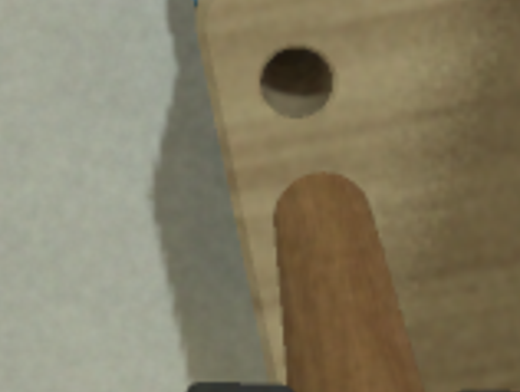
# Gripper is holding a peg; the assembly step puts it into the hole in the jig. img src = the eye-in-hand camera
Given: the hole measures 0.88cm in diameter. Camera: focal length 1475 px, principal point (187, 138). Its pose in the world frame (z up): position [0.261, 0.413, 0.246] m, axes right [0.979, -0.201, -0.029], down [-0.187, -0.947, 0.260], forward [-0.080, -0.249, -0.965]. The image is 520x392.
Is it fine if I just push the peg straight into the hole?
Yes. It's lined up and straight, so guide it straight in.
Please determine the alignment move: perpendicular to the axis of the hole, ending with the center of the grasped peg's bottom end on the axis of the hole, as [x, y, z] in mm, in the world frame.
[0.0, 0.0, 0.0]
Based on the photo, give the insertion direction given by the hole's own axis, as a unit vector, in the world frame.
[0.00, 0.00, -1.00]
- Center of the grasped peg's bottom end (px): (322, 219)
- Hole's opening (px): (296, 84)
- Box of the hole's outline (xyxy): [260, 48, 333, 119]
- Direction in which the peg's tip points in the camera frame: [0.03, -0.26, 0.97]
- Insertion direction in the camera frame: [0.03, -0.26, 0.97]
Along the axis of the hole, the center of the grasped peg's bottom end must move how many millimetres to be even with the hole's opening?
Can't tell exactly from nearly end-on: about 45 to 64 mm. A side view would help.
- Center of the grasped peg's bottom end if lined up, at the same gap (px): (322, 218)
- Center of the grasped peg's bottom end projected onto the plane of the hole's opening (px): (297, 84)
